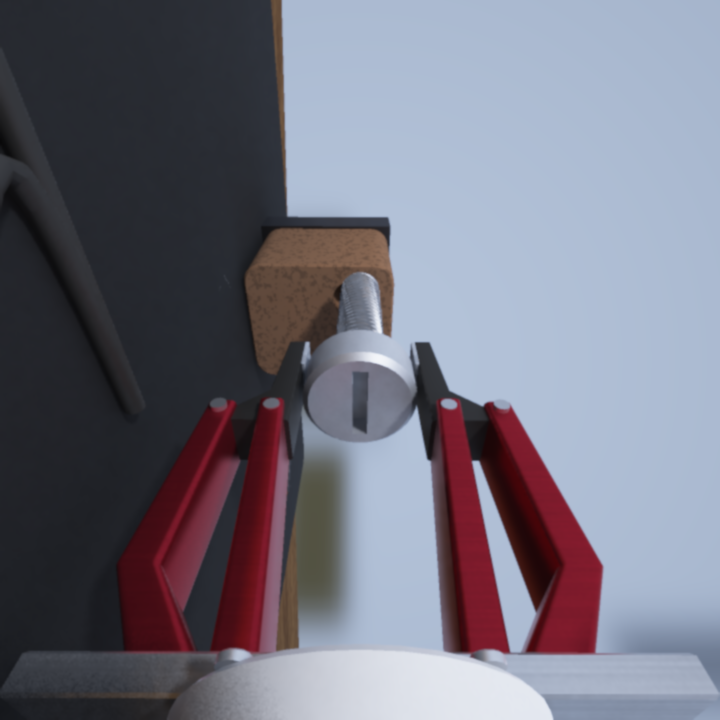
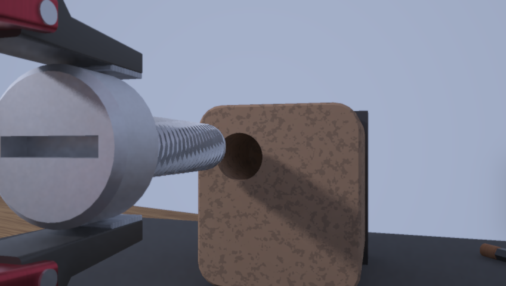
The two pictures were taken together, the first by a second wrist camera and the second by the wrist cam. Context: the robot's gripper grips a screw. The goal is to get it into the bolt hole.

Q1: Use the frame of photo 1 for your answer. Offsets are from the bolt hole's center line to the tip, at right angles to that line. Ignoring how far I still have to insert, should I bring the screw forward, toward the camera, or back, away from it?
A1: I should bring it back.
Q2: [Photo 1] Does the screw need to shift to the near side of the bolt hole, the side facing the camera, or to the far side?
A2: far
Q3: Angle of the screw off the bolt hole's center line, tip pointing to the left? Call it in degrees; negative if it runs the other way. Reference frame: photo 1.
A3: 0
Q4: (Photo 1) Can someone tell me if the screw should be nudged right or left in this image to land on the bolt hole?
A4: It should be nudged left.
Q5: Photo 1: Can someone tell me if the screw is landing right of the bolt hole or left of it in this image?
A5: It's landing right of it.
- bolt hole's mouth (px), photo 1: [351, 299]
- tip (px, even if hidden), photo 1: [360, 289]
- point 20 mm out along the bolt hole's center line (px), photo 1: [351, 315]
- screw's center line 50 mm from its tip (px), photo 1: [360, 338]
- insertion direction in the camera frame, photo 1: [-0.01, -0.55, 0.83]
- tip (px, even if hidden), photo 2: [205, 146]
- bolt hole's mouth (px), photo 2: [239, 156]
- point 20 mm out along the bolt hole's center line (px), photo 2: [224, 157]
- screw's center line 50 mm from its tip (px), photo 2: [145, 146]
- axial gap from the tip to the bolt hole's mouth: 12.6 mm
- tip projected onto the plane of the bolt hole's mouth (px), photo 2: [215, 147]
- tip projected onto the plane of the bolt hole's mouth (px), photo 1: [359, 280]
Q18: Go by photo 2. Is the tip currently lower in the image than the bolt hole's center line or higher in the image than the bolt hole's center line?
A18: higher
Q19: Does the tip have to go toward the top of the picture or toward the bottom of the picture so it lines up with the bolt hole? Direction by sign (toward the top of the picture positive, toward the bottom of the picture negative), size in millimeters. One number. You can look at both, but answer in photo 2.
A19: -4.6
